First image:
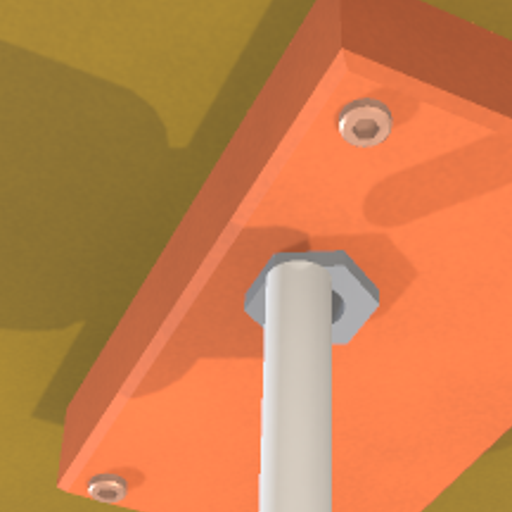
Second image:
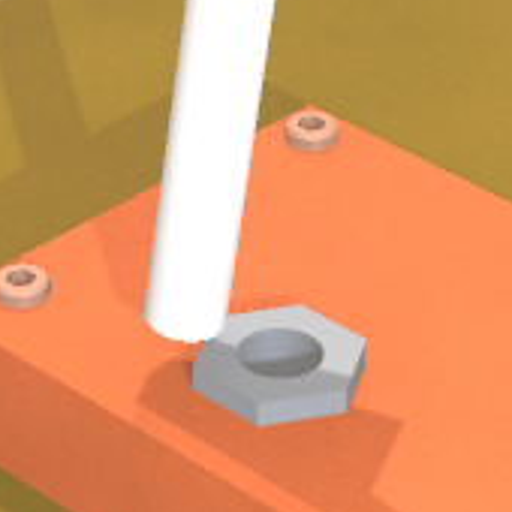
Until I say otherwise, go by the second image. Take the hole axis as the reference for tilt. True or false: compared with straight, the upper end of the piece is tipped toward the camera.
True

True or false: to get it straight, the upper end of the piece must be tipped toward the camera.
False

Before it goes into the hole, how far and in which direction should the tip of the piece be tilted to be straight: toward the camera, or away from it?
3° toward the camera

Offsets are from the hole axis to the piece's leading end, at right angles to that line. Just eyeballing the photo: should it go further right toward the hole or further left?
It should go further right.

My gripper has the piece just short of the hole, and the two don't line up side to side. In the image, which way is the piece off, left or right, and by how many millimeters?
Left, 8 mm

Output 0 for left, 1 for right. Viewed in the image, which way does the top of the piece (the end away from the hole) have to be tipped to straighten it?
0

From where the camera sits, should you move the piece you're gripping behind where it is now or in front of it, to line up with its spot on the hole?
In front

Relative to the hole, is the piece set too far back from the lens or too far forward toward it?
Too far back from the lens, 1 mm.
